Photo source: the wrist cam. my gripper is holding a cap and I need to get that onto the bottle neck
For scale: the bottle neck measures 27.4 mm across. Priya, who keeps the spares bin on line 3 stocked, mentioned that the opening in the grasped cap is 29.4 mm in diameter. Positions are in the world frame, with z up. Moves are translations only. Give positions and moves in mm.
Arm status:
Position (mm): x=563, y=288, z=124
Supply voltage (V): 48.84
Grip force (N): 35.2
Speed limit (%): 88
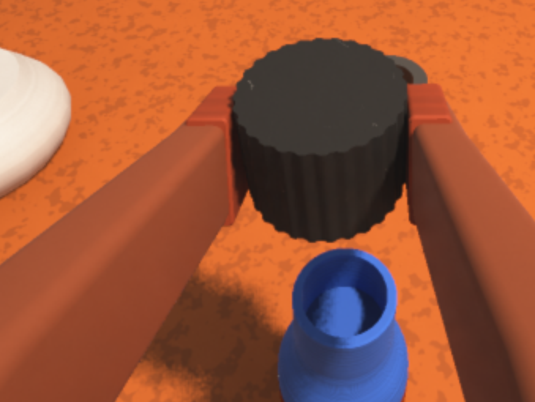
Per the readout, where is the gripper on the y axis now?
288 mm

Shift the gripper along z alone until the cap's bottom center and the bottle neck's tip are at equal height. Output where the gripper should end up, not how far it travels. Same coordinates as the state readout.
x=563, y=288, z=80
